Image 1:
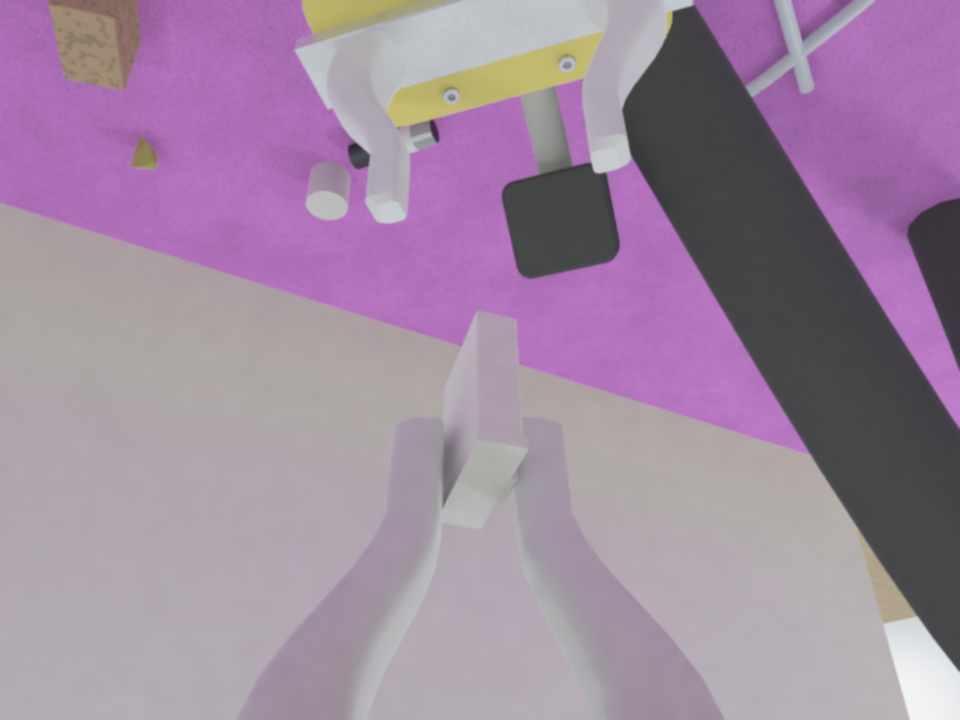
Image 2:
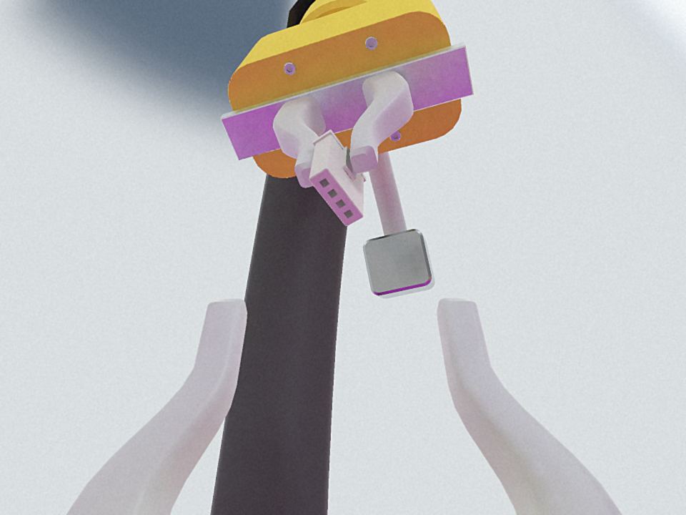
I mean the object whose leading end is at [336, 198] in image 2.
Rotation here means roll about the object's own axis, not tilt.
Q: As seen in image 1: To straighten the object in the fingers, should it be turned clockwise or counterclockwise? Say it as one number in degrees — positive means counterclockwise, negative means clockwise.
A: 18
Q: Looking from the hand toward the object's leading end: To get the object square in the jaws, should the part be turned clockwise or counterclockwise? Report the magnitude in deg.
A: 18° counterclockwise
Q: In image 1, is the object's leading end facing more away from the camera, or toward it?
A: Away
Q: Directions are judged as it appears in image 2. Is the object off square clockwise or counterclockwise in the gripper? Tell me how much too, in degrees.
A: 18° counterclockwise
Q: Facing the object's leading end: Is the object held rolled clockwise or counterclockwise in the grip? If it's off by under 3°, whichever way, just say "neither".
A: Counterclockwise
